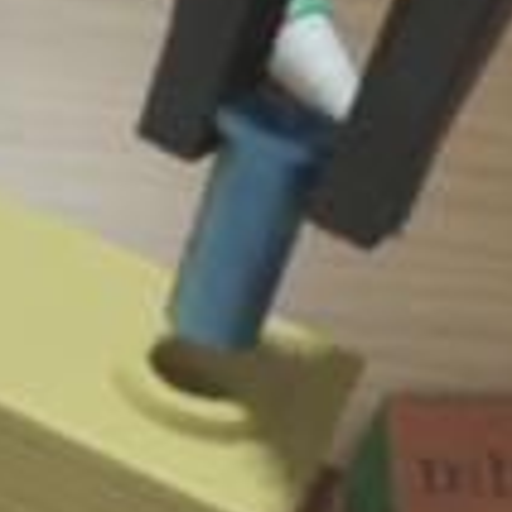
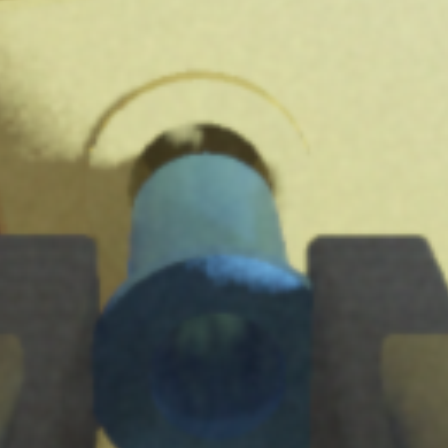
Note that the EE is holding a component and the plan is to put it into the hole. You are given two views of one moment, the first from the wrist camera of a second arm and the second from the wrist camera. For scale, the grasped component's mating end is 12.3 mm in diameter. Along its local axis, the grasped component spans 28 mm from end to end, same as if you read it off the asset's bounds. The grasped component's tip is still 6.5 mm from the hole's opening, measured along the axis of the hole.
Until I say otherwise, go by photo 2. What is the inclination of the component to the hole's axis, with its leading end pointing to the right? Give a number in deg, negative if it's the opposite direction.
-2

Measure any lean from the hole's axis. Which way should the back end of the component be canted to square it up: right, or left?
It should be canted left.

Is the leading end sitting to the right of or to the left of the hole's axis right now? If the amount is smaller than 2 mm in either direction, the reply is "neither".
neither

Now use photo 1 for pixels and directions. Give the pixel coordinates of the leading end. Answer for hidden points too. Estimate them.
[211, 324]

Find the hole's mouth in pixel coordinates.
[195, 370]

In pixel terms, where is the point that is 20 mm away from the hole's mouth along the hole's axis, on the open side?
[247, 234]

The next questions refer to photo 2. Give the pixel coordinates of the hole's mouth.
[199, 191]

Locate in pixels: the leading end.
[205, 225]

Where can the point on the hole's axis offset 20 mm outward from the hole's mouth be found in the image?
[199, 275]

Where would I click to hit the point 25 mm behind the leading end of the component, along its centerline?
[215, 355]

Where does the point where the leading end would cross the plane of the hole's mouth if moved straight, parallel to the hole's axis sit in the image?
[204, 200]

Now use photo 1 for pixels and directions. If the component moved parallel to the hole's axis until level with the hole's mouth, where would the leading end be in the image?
[195, 366]
